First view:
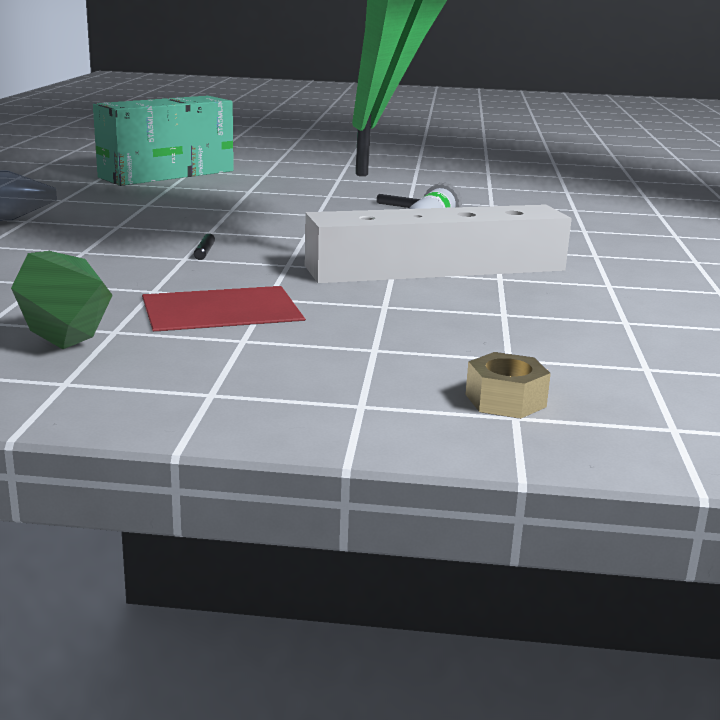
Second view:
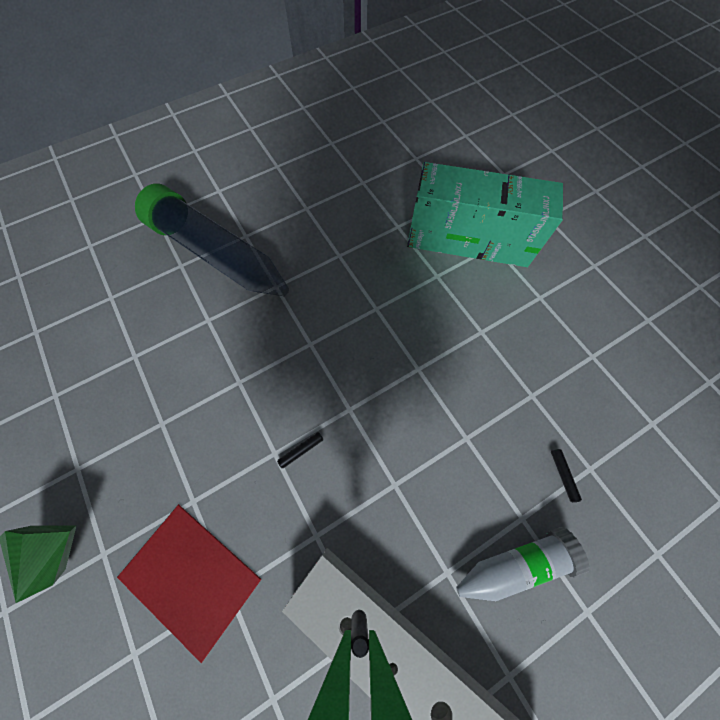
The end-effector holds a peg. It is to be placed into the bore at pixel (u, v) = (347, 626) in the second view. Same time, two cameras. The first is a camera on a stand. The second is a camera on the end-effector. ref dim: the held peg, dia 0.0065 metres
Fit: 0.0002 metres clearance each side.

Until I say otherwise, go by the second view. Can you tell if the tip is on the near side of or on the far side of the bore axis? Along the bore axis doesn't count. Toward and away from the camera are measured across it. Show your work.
The second view: tip at (359, 618), bore at (347, 626)
The first view: tip at (361, 175), bore at (367, 217)
Let g be the gap along the axis, d the offset away from the second view's camera, and s the offset to the right in the second view
s ≈ 5.2 mm
In the second view it looks -3.3 mm out along the axis: 0.28 g + 0.96 d - 0.04 s = -3.3
In the first view it looks 20.8 mm out along the axis: 0.97 g - 0.15 d + 0.19 s = 20.8
Solving: g = 19.1 mm, d = -8.8 mm
Final answer: near side
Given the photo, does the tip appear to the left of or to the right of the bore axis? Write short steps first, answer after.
Tip at (359, 618), bore at (347, 626)
Gap along the axis ≈ 19.1 mm
Pushed straight in, it lands at (359, 604)
Its miss has a component of 10.9 px right
Scale that way ≈ 2.11 px/mm
Offset = 10.9 / 2.11 = 5.2 mm
Final answer: right
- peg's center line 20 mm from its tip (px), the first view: (363, 135)
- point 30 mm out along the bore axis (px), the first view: (369, 157)
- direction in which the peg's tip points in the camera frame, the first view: [-0.05, 0.93, 0.37]
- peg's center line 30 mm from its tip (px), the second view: (360, 646)
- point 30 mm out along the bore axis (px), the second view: (344, 653)
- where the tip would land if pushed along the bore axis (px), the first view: (360, 213)
